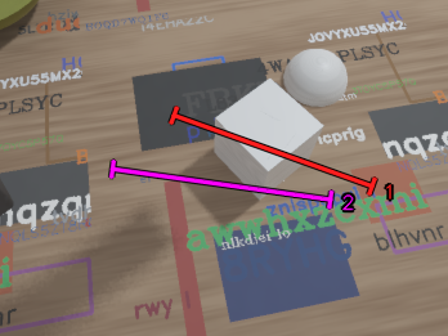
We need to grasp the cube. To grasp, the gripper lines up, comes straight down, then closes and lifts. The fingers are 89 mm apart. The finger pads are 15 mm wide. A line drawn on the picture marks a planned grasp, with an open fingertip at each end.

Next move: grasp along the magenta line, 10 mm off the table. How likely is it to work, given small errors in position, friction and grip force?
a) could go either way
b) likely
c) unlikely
c
